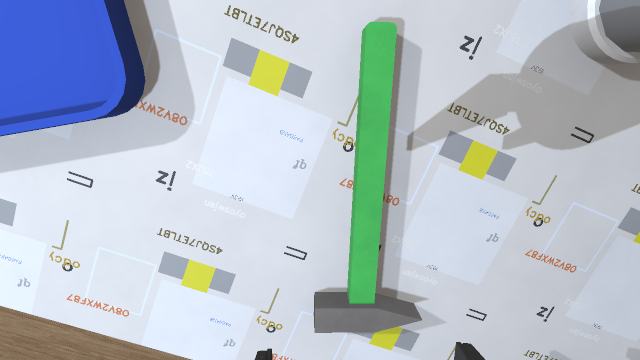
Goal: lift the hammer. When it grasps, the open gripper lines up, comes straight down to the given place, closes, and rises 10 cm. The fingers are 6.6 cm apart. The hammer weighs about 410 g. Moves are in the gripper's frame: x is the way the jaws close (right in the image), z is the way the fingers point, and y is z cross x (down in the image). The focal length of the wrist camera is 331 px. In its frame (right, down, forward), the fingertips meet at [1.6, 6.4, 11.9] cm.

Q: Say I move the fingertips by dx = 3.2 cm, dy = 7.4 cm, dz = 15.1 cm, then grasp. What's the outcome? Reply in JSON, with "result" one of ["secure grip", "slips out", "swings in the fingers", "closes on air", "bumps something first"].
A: {"result": "closes on air"}

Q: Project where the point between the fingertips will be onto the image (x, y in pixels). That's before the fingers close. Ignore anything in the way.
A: [367, 291]

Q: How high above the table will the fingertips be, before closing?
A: 2.2 cm
